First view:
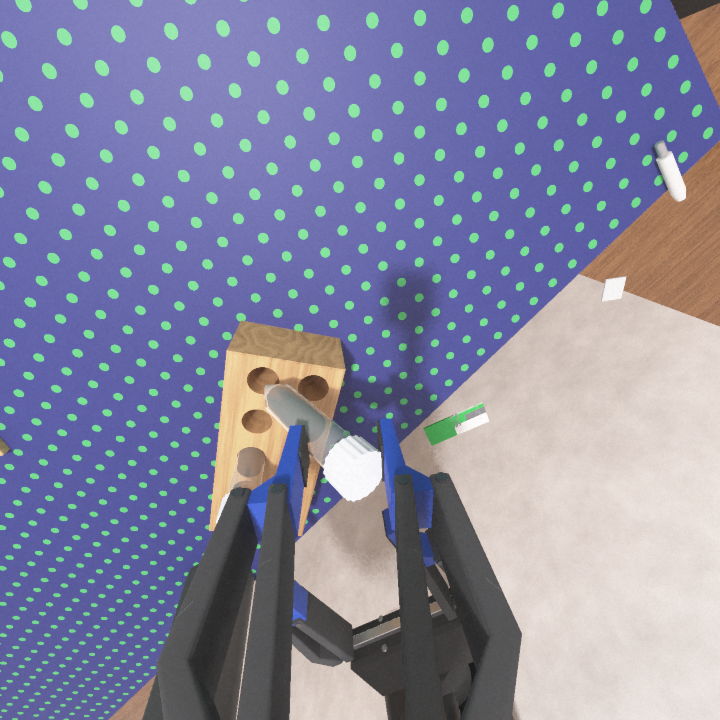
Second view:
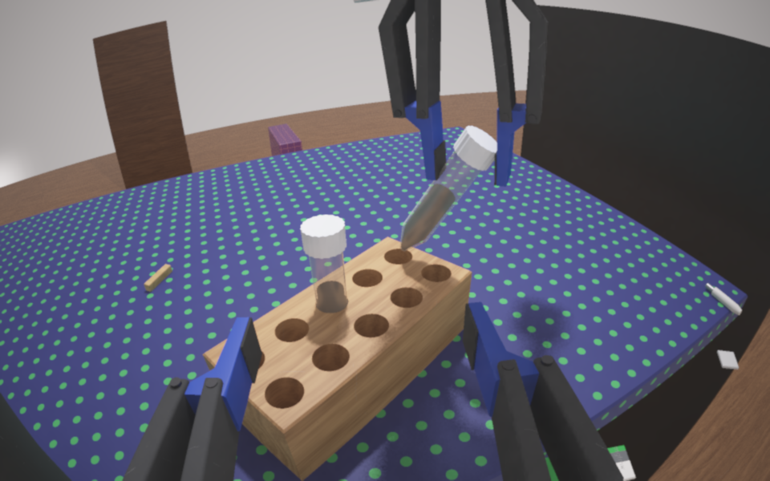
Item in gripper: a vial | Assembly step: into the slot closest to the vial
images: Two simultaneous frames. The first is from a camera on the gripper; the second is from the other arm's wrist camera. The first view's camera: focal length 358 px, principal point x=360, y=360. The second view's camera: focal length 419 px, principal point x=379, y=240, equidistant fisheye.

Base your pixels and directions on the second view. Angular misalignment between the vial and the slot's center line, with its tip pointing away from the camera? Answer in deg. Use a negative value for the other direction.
11
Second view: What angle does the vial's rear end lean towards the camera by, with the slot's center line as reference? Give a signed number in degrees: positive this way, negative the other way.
11
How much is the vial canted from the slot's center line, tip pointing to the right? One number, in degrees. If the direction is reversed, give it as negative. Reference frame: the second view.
-29
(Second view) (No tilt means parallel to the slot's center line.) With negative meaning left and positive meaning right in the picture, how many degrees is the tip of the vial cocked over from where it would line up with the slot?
-29°
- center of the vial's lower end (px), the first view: x=268, y=387
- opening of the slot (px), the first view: x=263, y=380
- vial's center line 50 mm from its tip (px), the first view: x=306, y=423
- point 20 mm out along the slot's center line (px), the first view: x=259, y=397
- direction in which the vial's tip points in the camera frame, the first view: [-0.61, -0.33, 0.72]
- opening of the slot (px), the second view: x=398, y=256
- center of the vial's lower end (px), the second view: x=402, y=248
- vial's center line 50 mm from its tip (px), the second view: x=439, y=199
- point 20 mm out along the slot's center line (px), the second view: x=398, y=232
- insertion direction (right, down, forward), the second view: [0.03, 0.85, 0.52]
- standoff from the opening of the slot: 0.82 cm
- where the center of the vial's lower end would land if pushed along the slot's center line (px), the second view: x=402, y=258
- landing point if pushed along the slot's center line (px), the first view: x=269, y=381
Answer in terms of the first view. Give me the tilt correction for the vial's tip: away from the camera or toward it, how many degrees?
Toward the camera, 12°
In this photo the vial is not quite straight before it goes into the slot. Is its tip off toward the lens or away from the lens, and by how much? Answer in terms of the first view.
Away from the lens, 12°
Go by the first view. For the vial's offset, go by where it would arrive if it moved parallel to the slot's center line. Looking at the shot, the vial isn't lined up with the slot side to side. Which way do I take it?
Left
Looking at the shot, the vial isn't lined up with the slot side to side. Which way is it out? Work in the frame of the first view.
Right
